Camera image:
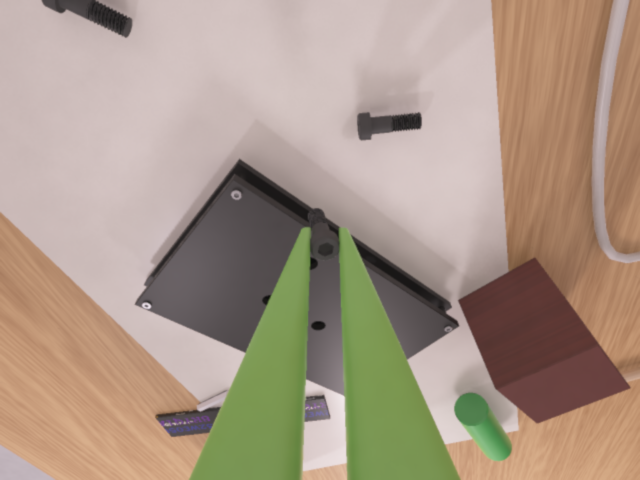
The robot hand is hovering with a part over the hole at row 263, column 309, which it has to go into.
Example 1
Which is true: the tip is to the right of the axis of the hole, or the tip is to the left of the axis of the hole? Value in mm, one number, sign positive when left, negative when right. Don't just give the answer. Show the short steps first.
Tip at x=316, y=215, hole at x=309, y=263
Gap along the axis ≈ 8.0 mm
Pushed straight in, it lands at x=315, y=205
Its miss has a component of 7.5 px right
Scale that way ≈ 1.95 px/mm
Offset = 7.5 / 1.95 = 3.8 mm
Final answer: -3.8

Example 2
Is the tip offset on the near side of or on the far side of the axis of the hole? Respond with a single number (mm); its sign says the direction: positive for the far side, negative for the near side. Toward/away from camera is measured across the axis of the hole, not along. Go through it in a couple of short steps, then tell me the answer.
Tip at x=316, y=215, hole at x=309, y=263
Gap along the axis ≈ 8.0 mm
Pushed straight in, it lands at x=315, y=205
Its miss has a component of 57.6 px to the near side
Scale that way ≈ 1.55 px/mm
Offset = 57.6 / 1.55 = 37.2 mm
Final answer: -37.2
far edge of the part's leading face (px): x=316, y=222
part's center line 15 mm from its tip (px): x=320, y=231
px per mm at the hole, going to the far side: 1.4
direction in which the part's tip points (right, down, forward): [-0.16, -0.55, 0.82]
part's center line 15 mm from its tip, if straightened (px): x=316, y=234
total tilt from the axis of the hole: 8°
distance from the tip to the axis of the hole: 37.4 mm
